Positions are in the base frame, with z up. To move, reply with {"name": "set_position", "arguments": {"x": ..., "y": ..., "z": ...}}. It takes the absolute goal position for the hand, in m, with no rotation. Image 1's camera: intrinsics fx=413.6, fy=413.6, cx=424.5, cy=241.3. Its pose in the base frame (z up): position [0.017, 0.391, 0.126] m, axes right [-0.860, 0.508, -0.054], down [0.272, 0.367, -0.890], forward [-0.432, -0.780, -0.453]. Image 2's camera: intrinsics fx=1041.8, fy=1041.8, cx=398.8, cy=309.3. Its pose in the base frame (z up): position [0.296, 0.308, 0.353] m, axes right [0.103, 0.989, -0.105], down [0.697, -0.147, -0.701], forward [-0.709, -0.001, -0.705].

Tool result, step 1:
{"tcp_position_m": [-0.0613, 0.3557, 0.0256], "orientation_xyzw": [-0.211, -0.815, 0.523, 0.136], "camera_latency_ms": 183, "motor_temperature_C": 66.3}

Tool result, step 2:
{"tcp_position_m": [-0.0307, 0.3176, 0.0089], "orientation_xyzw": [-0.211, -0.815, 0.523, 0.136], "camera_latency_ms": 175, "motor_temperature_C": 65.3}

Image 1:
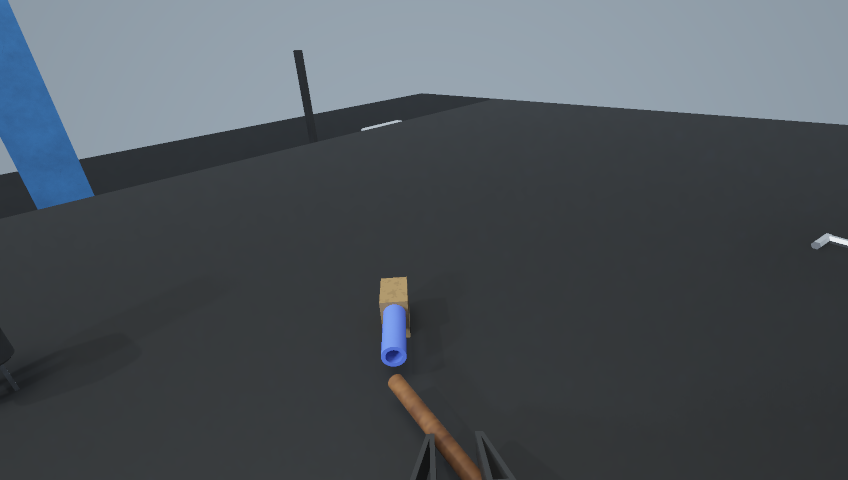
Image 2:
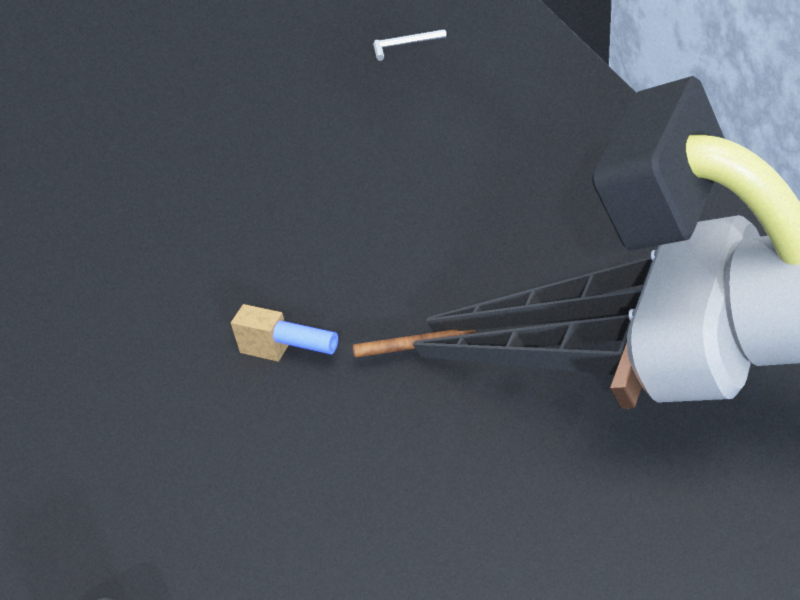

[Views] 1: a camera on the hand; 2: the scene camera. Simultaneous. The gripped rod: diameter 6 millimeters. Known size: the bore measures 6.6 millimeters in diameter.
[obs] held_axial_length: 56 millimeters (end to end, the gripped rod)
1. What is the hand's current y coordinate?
0.3176 m

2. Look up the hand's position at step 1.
[-0.0613, 0.3557, 0.0256]

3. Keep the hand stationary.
{"name": "set_position", "arguments": {"x": -0.0307, "y": 0.3176, "z": 0.0089}}

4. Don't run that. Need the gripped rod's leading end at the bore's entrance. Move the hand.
{"name": "set_position", "arguments": {"x": -0.0351, "y": 0.3091, "z": 0.0112}}
